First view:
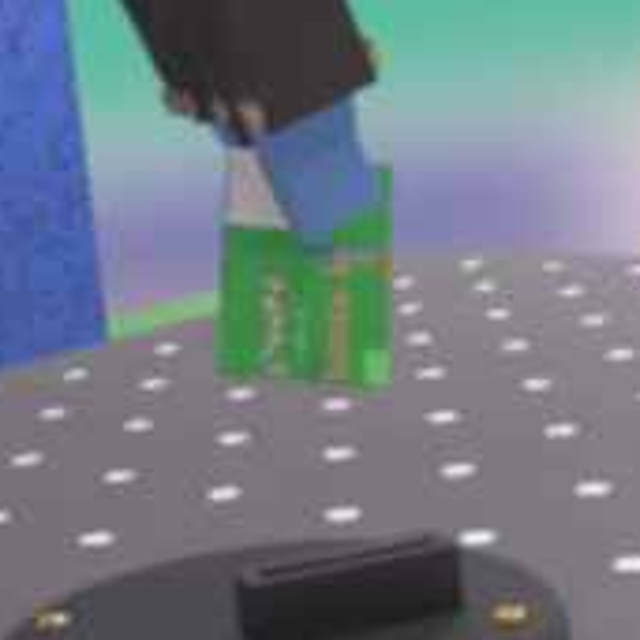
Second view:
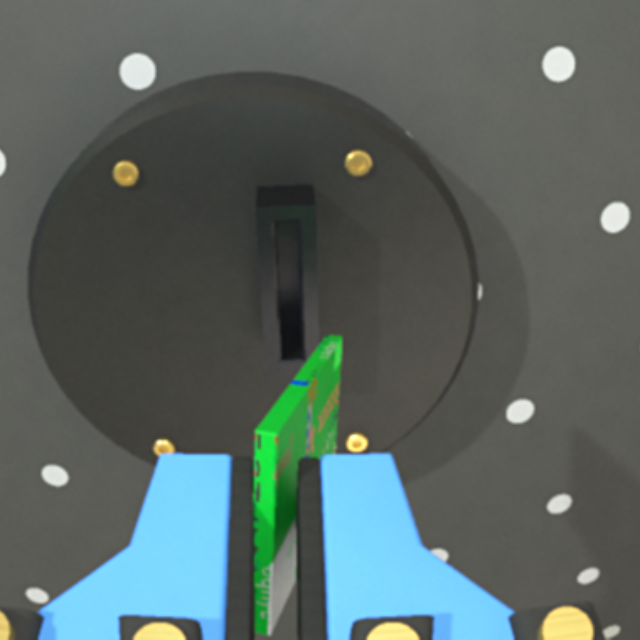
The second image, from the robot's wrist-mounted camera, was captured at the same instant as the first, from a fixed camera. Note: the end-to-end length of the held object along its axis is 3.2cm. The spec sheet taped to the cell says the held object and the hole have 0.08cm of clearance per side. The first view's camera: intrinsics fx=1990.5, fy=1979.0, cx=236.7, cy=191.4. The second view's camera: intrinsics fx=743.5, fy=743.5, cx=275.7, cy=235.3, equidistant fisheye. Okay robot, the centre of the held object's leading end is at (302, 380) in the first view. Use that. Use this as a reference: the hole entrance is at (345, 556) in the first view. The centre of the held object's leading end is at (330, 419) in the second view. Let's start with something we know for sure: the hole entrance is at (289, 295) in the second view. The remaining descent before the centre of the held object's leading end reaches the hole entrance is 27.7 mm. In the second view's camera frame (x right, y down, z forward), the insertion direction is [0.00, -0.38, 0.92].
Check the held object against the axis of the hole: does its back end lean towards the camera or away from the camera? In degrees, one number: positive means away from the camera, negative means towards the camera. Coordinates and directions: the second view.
-15
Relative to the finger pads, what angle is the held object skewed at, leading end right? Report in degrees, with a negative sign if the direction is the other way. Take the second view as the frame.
+16
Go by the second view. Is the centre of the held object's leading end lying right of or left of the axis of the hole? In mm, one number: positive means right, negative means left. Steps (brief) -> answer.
Leading end at (330, 419), hole at (289, 295)
Gap along the axis ≈ 27.7 mm
Pushed straight in, it lands at (319, 320)
Its miss has a component of 28.3 px right
Scale that way ≈ 6.03 px/mm
Offset = 28.3 / 6.03 = 4.7 mm
Answer: +4.7
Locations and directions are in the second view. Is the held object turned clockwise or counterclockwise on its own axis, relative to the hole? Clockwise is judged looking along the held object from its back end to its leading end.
Clockwise
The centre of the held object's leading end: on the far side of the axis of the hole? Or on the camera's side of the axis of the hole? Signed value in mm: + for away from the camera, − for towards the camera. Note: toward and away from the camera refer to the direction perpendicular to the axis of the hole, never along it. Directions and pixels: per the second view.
+5.1
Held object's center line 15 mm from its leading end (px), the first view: (306, 275)
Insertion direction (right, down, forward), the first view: [0.11, 0.99, 0.11]
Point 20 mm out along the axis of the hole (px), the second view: (291, 360)
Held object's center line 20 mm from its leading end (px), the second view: (293, 487)
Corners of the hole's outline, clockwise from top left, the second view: (274, 223), (298, 222), (303, 361), (281, 361)
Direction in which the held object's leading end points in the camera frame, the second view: [0.27, -0.15, 0.95]
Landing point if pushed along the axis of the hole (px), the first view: (324, 572)
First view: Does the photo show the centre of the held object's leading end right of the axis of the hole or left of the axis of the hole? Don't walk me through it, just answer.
Left
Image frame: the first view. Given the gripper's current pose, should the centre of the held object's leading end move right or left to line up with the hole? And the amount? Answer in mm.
3.2 mm right
